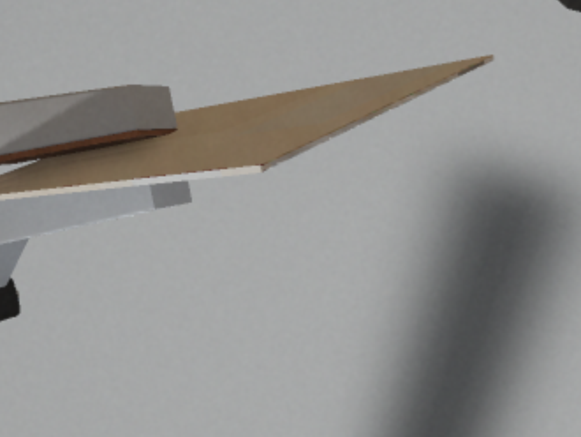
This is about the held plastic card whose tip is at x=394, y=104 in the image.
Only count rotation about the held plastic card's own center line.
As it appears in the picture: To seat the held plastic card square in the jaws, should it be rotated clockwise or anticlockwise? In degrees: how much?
Clockwise, 12.2°
